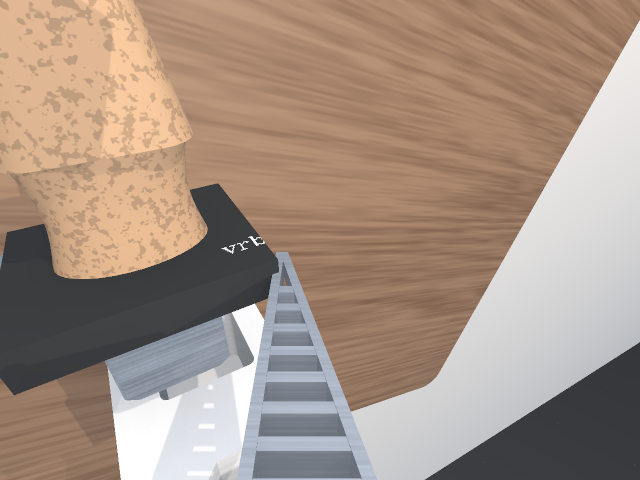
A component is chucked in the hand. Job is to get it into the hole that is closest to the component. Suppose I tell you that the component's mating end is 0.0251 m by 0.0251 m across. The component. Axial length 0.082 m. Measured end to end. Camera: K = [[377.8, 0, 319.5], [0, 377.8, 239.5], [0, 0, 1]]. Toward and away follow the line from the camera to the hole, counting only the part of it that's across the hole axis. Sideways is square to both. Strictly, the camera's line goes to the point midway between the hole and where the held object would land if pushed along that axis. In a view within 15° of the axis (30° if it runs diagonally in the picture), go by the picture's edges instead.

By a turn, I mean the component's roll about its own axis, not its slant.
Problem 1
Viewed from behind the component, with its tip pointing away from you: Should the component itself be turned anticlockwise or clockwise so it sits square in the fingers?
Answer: Clockwise
